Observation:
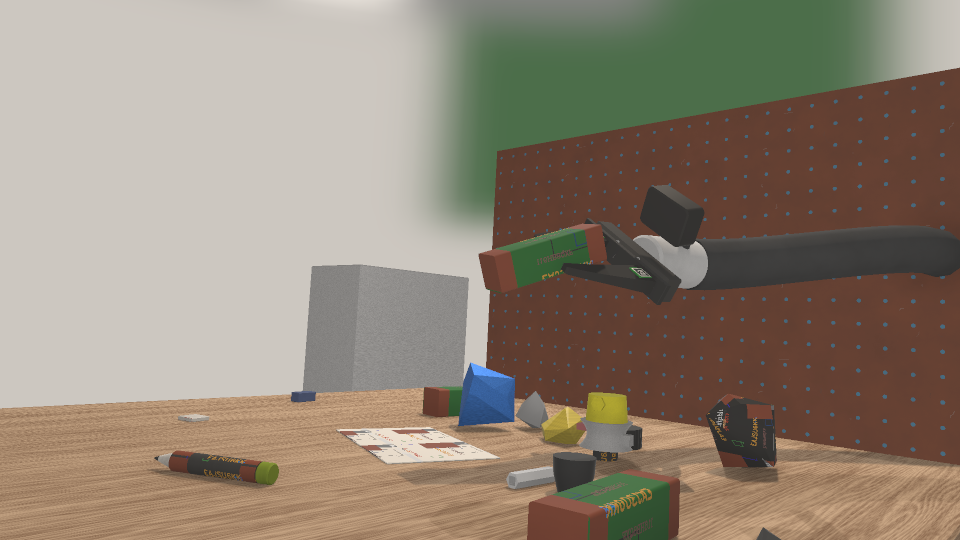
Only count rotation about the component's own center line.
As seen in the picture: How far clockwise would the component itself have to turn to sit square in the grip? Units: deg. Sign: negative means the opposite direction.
29
